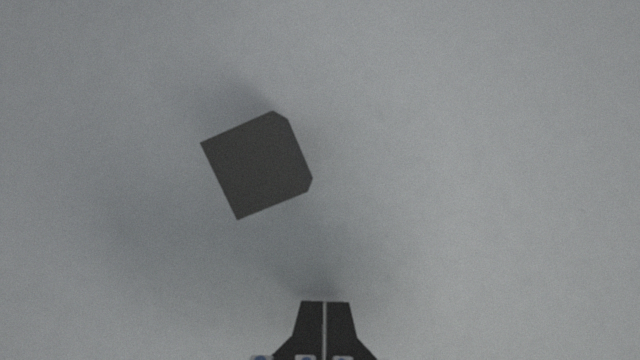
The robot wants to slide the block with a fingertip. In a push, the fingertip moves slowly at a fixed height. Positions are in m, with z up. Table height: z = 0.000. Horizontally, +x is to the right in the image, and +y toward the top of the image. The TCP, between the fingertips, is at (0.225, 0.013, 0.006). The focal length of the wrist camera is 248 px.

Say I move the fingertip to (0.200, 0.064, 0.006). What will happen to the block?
It slides, and turns clockwise by about 25° (seen from above).

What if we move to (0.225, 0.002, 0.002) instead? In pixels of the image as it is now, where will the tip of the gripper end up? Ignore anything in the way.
(324, 324)
